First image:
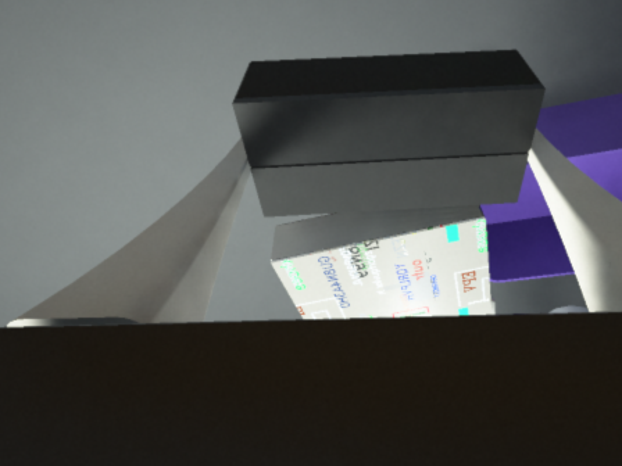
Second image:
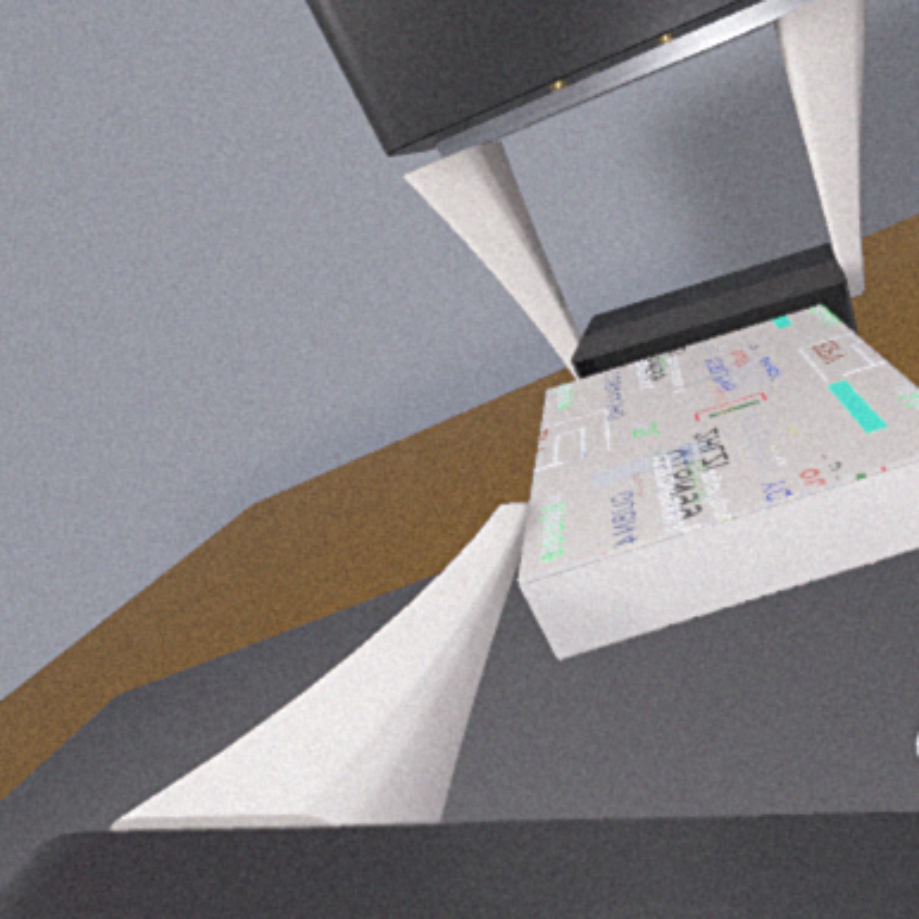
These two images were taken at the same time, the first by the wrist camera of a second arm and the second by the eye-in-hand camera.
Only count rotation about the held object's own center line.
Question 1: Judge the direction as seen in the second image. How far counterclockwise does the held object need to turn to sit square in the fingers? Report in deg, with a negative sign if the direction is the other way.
-13

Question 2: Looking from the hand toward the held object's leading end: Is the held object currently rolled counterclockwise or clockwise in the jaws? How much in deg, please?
13° counterclockwise
